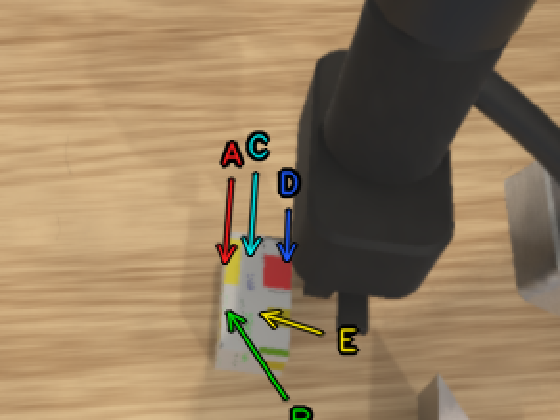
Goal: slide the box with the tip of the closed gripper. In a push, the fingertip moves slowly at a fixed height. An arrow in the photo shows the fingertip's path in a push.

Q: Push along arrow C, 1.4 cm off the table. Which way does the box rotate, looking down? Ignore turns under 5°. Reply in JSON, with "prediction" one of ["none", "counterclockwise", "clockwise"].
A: {"prediction": "none"}
